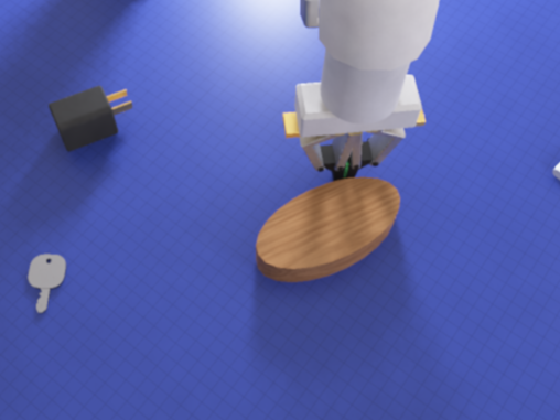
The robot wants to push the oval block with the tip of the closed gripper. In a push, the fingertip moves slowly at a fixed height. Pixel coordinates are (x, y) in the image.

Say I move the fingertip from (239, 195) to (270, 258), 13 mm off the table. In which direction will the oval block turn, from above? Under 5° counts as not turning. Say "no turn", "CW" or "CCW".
CCW
